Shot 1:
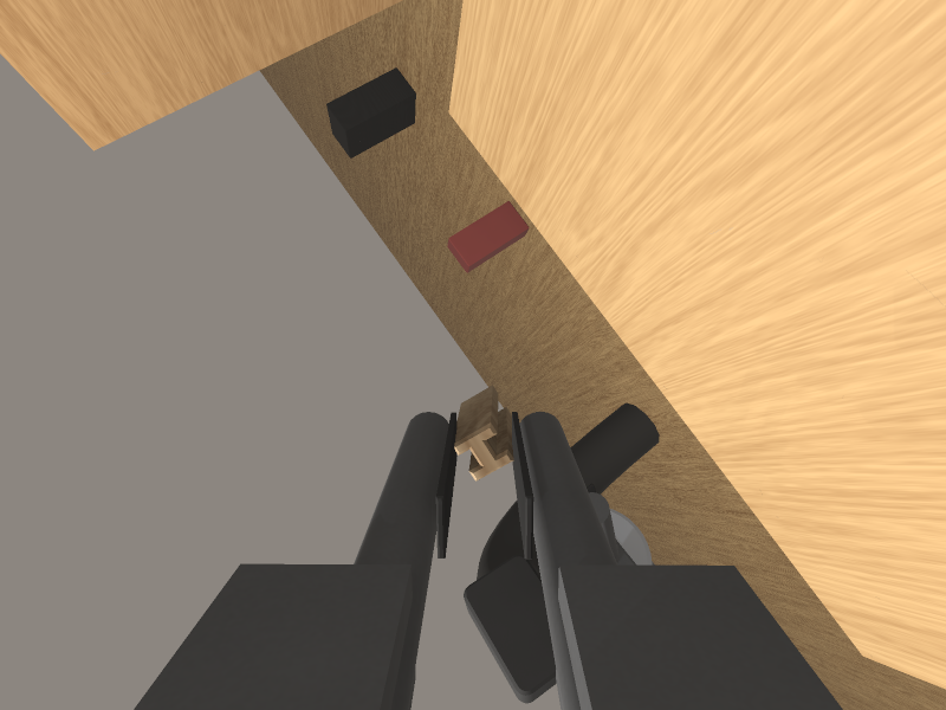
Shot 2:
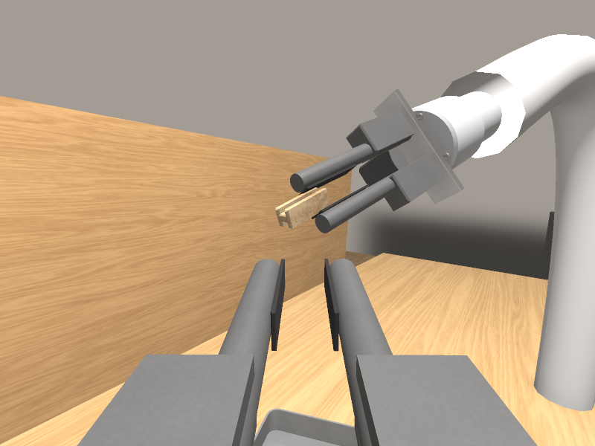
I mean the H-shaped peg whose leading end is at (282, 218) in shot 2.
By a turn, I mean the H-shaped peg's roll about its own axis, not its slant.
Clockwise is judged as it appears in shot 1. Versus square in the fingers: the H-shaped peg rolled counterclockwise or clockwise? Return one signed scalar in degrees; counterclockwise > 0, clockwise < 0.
+31
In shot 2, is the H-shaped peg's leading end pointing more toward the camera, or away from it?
Toward
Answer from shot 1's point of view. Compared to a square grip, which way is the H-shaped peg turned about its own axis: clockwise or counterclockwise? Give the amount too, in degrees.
31° counterclockwise
